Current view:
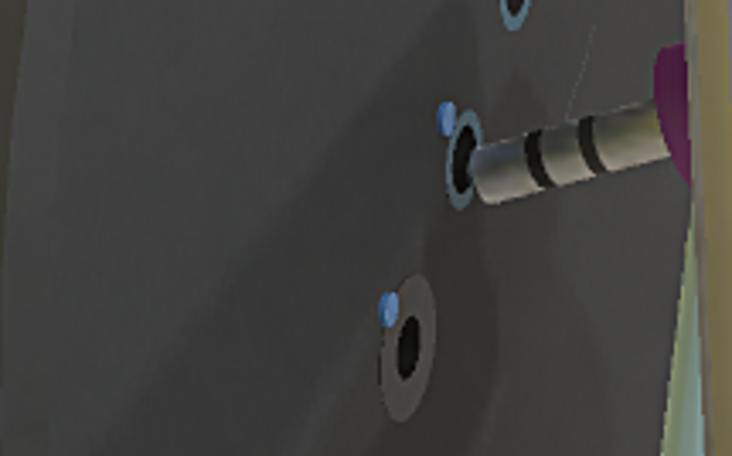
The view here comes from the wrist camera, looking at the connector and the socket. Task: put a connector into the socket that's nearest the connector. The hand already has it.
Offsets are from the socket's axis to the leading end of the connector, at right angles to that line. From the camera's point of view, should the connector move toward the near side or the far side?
Toward the far side.
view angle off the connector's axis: 65°
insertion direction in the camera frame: [-0.94, -0.08, 0.34]
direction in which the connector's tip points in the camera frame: [-0.88, 0.27, 0.40]
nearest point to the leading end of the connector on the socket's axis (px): (490, 162)
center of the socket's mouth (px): (463, 159)
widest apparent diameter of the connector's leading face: 41 px
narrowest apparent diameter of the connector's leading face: 17 px
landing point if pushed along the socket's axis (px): (450, 174)
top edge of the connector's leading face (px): (472, 157)
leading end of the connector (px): (476, 177)
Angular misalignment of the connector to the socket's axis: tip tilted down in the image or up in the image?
down
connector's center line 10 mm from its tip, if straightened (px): (635, 195)
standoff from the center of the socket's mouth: 2 mm
